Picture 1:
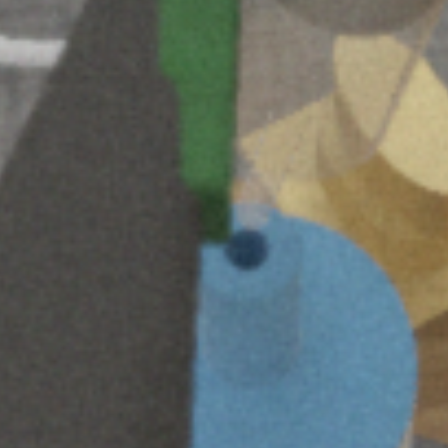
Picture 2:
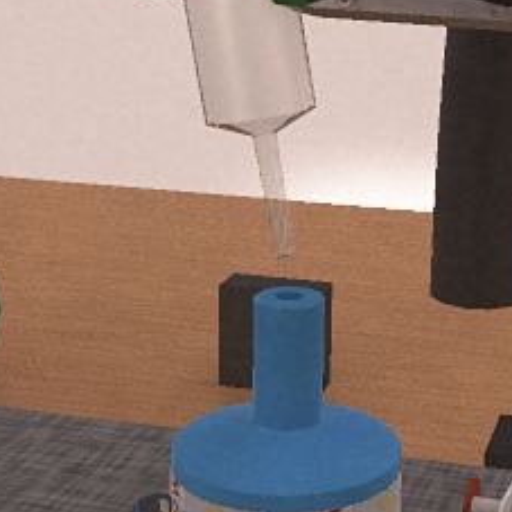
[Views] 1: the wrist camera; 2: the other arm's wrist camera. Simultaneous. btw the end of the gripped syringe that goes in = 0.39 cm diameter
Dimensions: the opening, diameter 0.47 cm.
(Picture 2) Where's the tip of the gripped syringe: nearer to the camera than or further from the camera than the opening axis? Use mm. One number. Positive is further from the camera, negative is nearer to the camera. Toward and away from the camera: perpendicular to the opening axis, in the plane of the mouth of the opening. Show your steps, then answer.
Picture 2: lower end at [285, 256], opening at [289, 295]
Picture 1: lower end at [251, 214], opening at [247, 249]
Let g be the gap along the axis, d the offset away from picture 2's camera, and s the offset to the right in picture 2
s ≈ -0.7 mm
In picture 2 it looks 6.3 mm out along the axis: 0.96 g + 0.29 d = 6.3
In picture 1 it looks 3.3 mm out along the axis: 0.48 g - 0.81 d - 0.34 s = 3.3
Solving: g = 6.5 mm, d = 0.1 mm
=> 0.1
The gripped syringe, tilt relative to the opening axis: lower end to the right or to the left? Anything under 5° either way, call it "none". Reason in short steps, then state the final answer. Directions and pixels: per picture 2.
Lower end at [285, 256]
30 mm back along its center line: [253, 70]
If it were straight, that would be at [287, 69]
The difference has a component of 34.5 px to the left
At about 6.44 px/mm, that's 34.5 / 6.44 = 5.4 mm
Its rear end leans asin(5.4 / 30) = 10° that way, so its lower end points to the right
=> right
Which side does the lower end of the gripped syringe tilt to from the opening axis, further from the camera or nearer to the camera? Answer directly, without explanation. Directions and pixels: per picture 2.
nearer
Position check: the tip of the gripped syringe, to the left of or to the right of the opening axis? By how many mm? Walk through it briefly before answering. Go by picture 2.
Lower end at [285, 256], opening at [289, 295]
Gap along the axis ≈ 6.6 mm
Pushed straight in, it lands at [284, 295]
Its miss has a component of 4.2 px to the left
Scale that way ≈ 6.23 px/mm
Offset = 4.2 / 6.23 = 0.7 mm
=> left, 0.7 mm
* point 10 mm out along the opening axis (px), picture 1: [244, 199]
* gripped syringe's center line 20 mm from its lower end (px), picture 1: [291, 109]
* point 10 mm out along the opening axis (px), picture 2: [289, 235]
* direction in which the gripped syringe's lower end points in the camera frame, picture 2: [0.16, 0.98, 0.12]
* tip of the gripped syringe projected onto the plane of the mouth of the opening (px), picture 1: [253, 247]
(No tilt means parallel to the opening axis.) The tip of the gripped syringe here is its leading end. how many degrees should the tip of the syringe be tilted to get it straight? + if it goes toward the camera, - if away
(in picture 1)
+2°
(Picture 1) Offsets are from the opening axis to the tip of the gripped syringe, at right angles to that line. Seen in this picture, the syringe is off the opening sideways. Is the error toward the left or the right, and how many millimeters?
Toward the right, 0.6 mm
